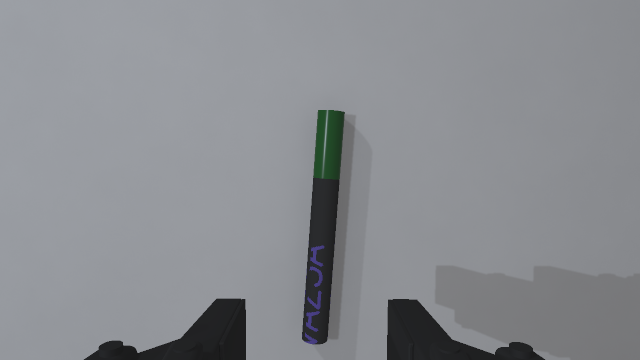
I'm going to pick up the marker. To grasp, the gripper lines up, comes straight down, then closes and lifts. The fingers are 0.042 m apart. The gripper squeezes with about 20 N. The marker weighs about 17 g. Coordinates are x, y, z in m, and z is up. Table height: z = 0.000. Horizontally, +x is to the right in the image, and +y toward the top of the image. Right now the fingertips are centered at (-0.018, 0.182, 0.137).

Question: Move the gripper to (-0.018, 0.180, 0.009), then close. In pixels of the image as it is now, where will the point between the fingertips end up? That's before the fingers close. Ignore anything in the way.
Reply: (316, 243)

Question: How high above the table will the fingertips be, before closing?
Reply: 0.009 m

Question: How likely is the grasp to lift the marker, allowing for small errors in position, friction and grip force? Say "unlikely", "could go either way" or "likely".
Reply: could go either way

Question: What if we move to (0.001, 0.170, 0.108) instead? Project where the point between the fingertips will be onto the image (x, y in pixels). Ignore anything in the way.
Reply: (368, 330)

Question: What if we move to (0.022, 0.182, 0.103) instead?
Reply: (420, 292)
